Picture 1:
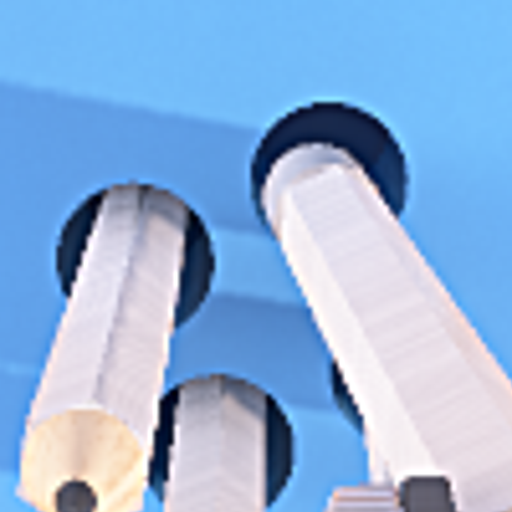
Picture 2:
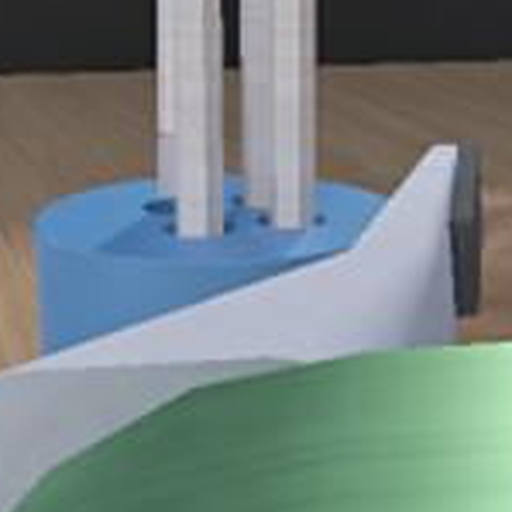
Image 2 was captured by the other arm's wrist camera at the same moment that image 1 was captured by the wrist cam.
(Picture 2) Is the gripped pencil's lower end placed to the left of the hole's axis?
no
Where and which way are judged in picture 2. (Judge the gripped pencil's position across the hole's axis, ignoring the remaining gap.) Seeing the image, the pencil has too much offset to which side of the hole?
The right
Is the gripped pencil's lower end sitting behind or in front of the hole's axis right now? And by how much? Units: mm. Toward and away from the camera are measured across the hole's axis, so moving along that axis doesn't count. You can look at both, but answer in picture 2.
in front, 1.3 mm
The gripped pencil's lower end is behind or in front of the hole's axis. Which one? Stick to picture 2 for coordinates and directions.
in front
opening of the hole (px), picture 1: (329, 181)
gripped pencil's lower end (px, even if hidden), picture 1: (315, 195)
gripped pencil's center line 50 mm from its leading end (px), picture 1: (380, 305)
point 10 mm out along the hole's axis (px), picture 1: (331, 198)
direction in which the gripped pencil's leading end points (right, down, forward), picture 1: [-0.12, -0.28, 0.95]
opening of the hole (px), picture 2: (177, 206)
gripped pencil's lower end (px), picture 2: (180, 199)
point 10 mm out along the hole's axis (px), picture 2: (176, 157)
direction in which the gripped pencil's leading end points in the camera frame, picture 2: [-0.04, 0.99, 0.15]
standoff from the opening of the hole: 1.8 mm
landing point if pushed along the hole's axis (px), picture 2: (180, 208)
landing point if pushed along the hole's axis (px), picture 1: (315, 192)
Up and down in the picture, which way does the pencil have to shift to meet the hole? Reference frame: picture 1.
Up
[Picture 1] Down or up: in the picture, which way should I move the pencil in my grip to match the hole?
up
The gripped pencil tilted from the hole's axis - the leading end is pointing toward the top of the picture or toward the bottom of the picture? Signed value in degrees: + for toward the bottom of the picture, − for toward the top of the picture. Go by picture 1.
-1
